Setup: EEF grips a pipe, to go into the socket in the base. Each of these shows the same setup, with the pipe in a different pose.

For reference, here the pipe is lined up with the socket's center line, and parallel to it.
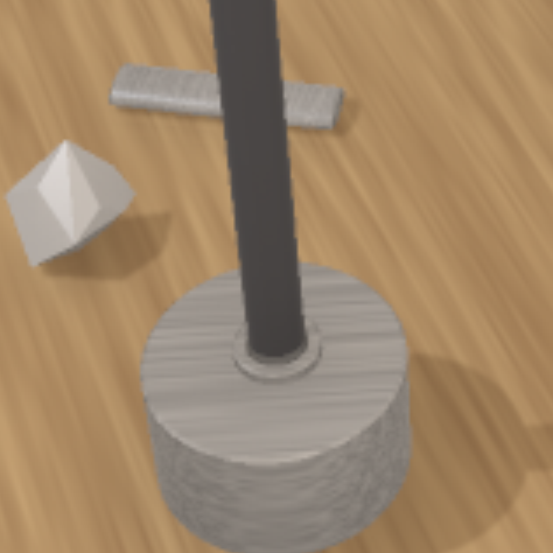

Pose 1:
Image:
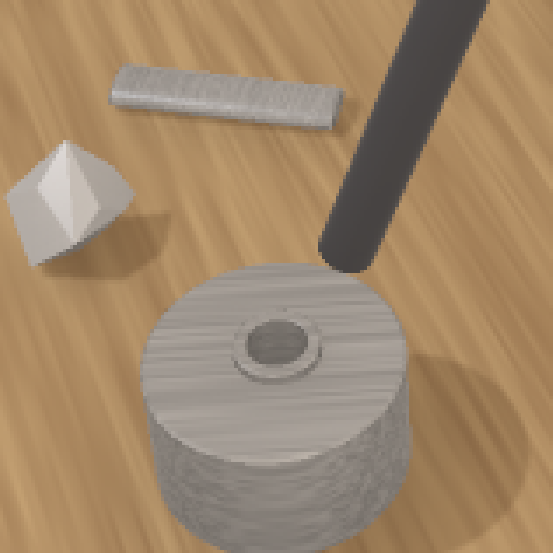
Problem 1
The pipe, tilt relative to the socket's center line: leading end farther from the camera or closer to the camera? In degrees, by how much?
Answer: farther, 10°

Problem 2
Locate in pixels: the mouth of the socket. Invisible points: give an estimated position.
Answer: [277, 341]

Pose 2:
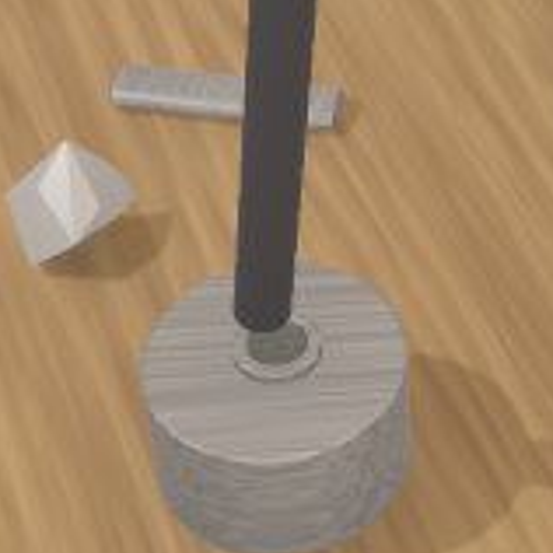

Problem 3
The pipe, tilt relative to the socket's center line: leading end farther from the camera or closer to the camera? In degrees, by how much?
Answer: farther, 4°

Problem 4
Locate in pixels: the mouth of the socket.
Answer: [277, 341]

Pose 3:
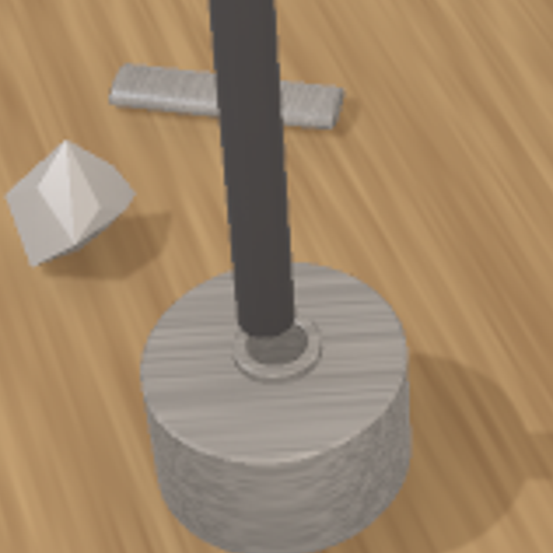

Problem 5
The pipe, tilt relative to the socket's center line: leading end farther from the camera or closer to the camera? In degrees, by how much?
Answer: closer, 2°

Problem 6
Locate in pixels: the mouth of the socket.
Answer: [277, 341]

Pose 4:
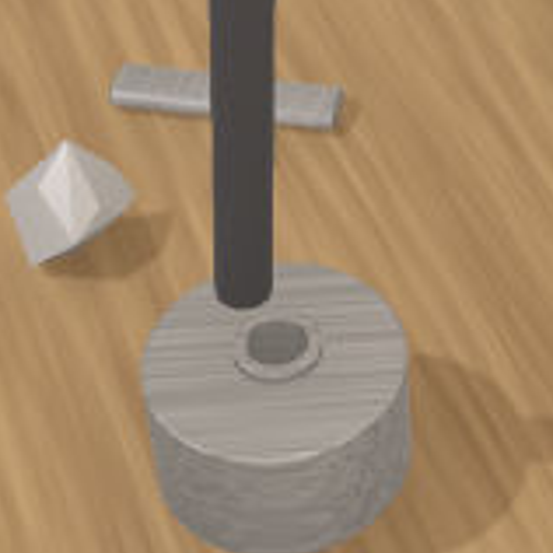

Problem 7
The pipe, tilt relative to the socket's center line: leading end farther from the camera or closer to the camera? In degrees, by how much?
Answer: farther, 3°

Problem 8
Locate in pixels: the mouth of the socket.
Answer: [277, 341]

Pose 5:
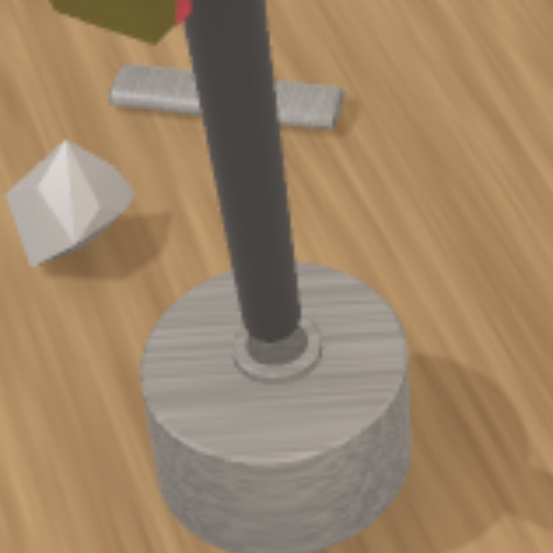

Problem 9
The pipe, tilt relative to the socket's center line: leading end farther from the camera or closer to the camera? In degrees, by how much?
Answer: farther, 24°

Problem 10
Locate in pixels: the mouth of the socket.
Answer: [277, 341]

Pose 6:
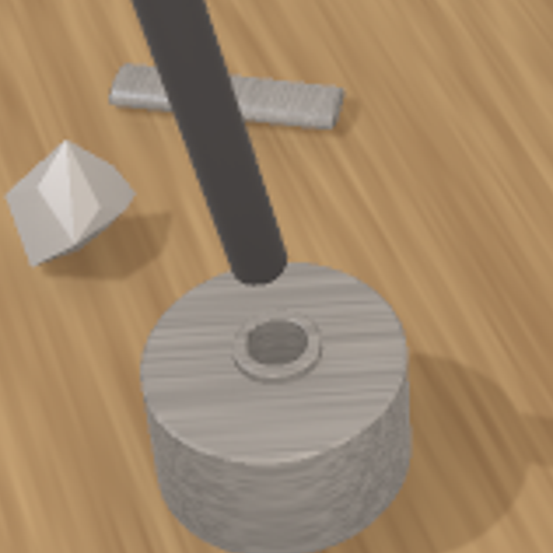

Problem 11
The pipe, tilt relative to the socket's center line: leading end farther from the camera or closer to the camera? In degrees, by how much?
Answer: farther, 10°

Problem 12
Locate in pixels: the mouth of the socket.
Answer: [277, 341]
